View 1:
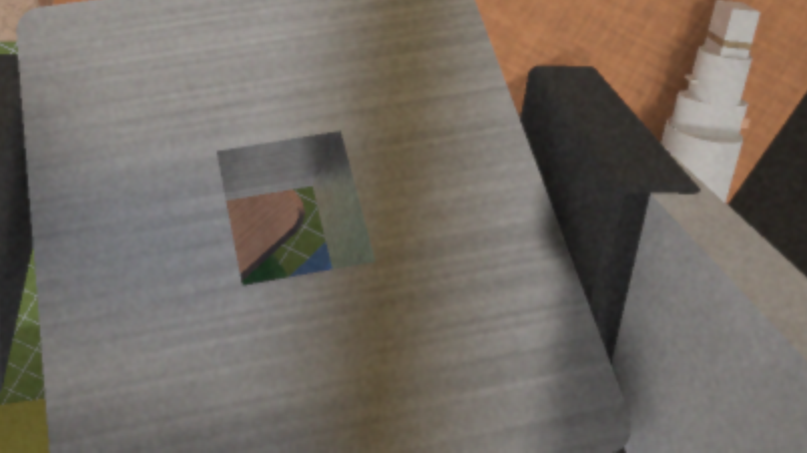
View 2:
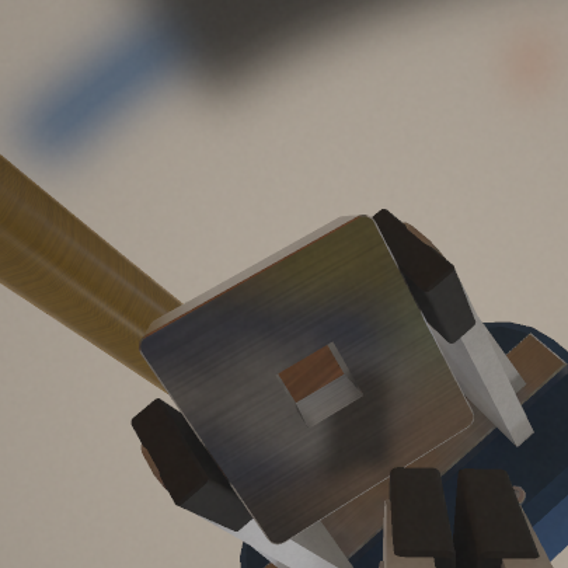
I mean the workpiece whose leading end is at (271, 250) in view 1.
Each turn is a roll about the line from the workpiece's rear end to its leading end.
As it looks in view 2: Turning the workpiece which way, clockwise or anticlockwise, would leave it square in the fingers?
anticlockwise

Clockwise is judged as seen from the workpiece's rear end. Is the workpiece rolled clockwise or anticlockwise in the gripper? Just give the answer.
anticlockwise
